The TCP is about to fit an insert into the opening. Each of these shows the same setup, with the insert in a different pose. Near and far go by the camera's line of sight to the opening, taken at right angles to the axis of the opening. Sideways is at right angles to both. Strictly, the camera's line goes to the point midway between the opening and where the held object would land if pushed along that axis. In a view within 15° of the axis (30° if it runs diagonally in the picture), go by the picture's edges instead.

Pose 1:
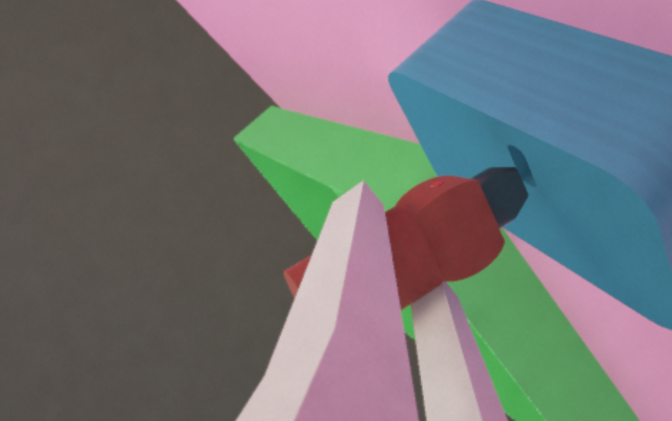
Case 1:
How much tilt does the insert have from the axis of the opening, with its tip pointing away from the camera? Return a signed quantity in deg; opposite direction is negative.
6

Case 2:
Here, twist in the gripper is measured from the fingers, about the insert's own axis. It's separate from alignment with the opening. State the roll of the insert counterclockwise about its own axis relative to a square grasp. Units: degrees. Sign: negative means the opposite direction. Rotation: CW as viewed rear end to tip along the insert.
0

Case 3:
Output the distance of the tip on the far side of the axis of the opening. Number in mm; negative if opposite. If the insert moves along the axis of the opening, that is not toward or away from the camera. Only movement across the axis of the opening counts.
1
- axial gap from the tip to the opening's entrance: 2 mm

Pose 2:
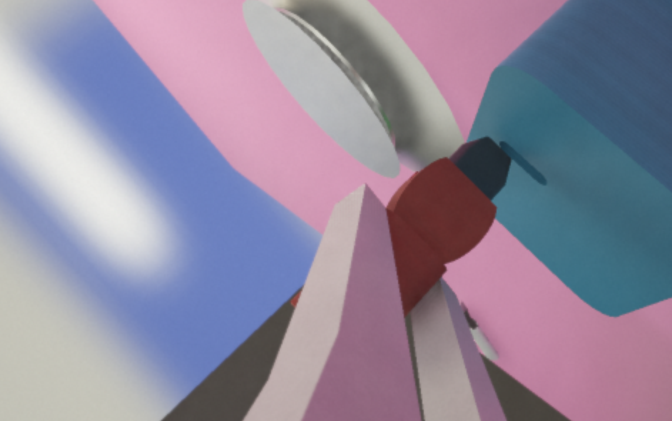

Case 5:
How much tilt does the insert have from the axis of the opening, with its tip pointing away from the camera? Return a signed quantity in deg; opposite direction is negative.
1

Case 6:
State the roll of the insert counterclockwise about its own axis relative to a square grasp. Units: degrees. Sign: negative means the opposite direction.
17

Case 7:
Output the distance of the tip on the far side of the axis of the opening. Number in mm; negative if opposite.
0
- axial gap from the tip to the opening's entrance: 1 mm

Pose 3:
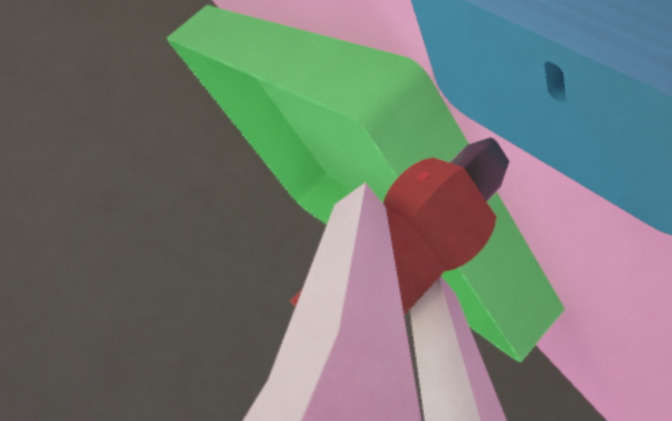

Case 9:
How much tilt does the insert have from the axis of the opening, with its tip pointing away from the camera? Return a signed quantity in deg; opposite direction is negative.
0

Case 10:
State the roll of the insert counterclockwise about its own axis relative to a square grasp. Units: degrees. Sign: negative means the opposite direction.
-11

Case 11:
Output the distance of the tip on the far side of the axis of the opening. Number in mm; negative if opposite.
1
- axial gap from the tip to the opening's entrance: 18 mm

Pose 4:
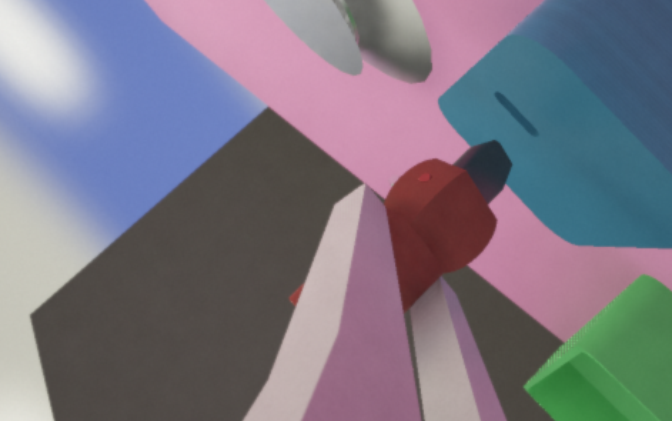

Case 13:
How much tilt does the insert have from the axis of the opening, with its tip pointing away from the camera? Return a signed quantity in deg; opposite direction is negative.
4

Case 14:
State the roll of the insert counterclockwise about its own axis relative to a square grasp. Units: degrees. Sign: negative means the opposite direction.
-13
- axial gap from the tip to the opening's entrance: 7 mm

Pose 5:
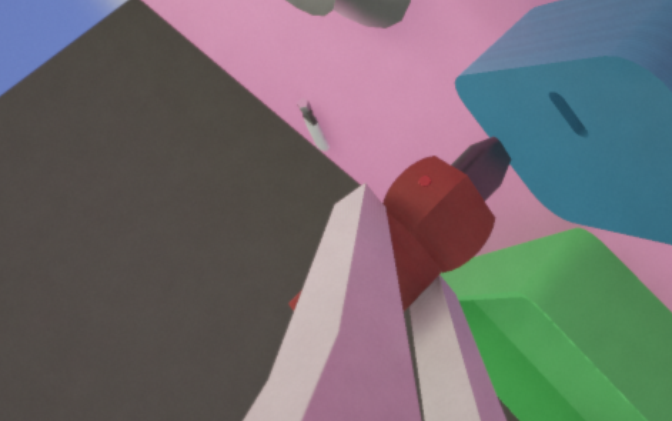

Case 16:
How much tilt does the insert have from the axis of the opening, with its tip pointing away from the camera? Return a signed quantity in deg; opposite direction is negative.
-5

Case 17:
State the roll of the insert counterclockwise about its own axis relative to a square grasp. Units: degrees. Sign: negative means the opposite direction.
-22

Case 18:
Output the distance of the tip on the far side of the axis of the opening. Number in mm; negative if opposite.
-3
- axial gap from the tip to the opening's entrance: 16 mm

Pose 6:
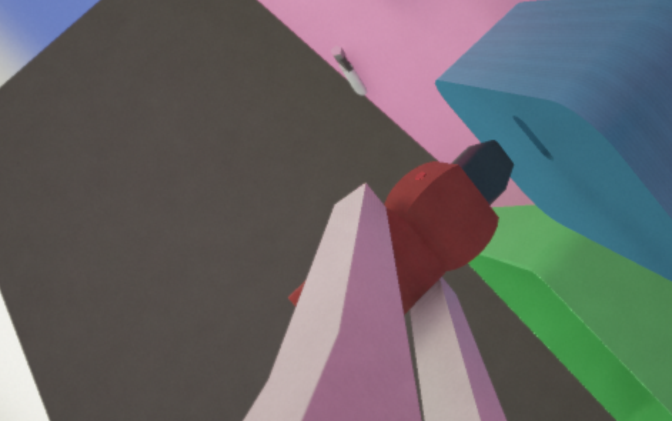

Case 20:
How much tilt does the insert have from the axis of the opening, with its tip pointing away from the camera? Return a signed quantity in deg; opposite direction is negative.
9

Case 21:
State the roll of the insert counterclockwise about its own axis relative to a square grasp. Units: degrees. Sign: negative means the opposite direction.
0

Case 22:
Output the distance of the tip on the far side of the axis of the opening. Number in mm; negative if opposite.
3
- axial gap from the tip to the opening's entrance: 6 mm

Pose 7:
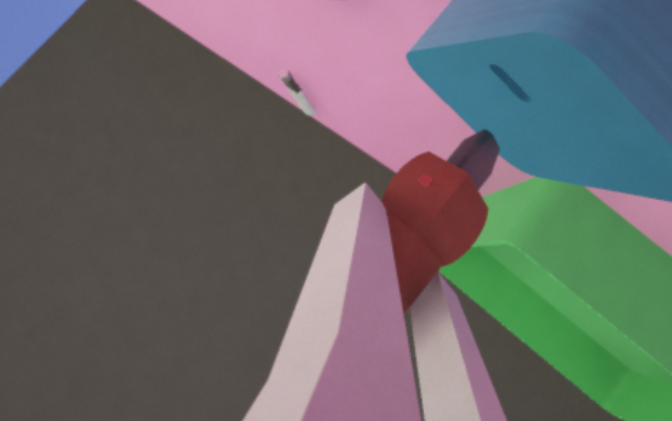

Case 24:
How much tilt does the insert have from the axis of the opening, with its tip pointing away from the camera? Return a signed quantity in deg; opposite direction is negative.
2

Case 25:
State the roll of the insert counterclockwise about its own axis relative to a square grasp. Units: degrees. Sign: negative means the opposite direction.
-32

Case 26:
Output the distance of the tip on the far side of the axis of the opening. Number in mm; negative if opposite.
-6
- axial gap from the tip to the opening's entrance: 14 mm

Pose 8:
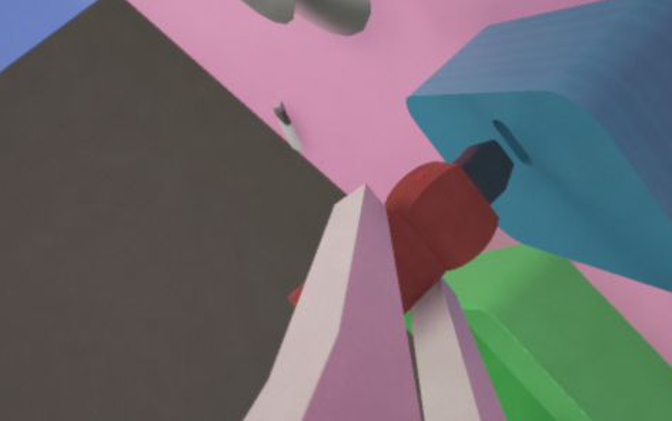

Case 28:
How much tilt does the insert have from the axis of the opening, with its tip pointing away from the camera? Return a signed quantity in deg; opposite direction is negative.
0

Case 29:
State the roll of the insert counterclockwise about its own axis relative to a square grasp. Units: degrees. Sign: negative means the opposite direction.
0

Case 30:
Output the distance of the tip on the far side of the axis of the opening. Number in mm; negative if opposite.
0
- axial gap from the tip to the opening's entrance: 3 mm
